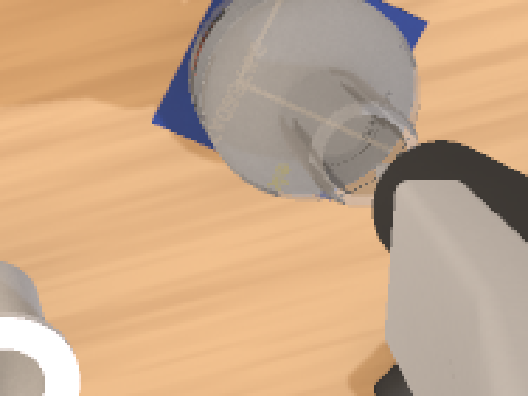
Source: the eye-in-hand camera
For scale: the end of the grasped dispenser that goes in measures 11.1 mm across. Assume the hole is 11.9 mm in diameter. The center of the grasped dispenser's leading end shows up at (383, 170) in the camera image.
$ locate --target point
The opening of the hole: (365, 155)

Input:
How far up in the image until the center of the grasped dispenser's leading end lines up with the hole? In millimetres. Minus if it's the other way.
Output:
0.2
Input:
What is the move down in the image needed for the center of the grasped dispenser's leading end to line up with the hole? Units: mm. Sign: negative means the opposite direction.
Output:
-0.2
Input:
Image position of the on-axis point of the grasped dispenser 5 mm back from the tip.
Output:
(396, 179)
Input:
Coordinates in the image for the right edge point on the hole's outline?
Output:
(407, 155)
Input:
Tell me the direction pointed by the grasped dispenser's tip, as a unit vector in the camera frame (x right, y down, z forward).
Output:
[-0.05, -0.14, 0.99]
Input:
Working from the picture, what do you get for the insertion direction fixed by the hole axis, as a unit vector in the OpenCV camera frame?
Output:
[-0.01, -0.24, 0.97]
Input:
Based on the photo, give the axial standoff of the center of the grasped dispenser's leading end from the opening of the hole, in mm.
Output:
5.6 mm
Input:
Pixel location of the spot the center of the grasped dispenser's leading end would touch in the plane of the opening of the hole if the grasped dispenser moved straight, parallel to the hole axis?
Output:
(371, 157)
